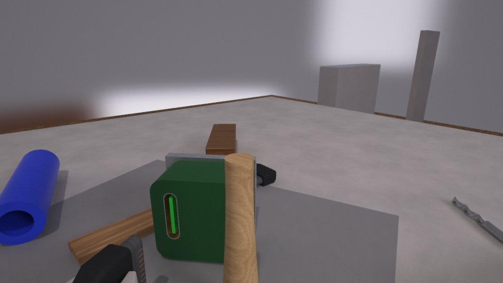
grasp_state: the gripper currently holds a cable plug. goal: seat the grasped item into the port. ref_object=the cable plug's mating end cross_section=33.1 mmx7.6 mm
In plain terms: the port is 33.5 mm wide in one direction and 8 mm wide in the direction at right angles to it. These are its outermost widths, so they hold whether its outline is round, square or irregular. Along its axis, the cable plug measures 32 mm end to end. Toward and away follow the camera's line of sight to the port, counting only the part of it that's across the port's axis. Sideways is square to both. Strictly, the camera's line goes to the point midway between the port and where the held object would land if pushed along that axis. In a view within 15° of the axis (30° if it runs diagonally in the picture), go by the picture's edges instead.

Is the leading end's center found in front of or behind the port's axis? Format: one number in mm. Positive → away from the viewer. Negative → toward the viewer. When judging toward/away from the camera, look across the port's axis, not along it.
1.0
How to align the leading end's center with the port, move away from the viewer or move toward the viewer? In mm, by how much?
1.0 mm toward
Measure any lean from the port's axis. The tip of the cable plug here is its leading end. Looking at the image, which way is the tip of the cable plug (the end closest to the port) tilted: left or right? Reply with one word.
right
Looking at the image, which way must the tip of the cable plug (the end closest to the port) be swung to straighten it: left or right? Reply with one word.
left
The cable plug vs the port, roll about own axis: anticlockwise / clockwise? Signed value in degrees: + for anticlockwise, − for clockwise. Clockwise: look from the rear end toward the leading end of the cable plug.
0
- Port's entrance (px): [171, 216]
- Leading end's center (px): [138, 263]
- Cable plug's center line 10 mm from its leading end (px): [125, 276]
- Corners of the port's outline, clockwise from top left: [163, 193], [175, 194], [179, 238], [168, 237]
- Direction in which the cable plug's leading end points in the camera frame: [0.29, -0.25, 0.93]
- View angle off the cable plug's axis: 52°
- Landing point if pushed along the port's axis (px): [170, 217]
